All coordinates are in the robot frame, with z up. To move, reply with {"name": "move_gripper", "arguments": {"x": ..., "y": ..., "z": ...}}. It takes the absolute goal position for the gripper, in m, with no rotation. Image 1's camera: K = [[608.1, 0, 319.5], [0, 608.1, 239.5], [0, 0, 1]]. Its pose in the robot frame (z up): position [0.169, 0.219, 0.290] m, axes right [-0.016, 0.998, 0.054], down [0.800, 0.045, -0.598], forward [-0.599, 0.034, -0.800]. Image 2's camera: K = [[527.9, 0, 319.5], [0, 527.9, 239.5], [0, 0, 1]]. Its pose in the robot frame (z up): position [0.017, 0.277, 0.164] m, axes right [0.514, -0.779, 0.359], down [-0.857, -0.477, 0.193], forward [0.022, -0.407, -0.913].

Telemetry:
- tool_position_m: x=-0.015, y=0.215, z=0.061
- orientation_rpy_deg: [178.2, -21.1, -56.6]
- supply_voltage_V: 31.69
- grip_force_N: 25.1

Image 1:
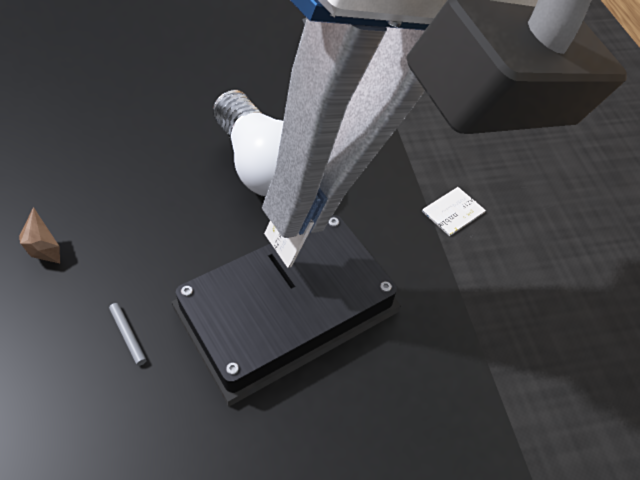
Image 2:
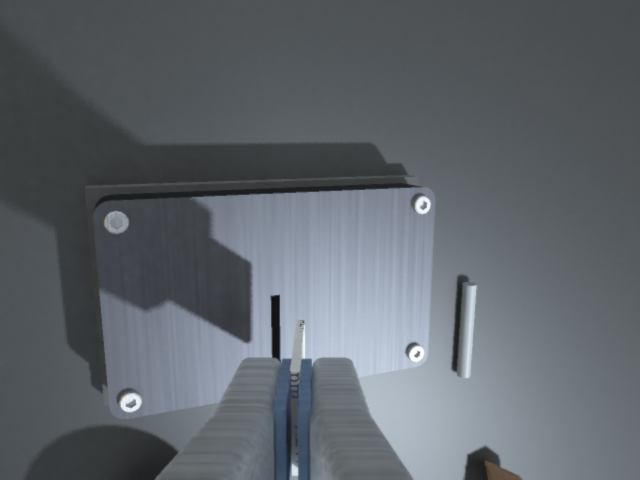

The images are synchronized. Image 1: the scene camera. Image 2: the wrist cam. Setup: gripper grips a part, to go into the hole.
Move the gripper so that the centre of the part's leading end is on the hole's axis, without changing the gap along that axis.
{"name": "move_gripper", "arguments": {"x": -0.015, "y": 0.217, "z": 0.061}}
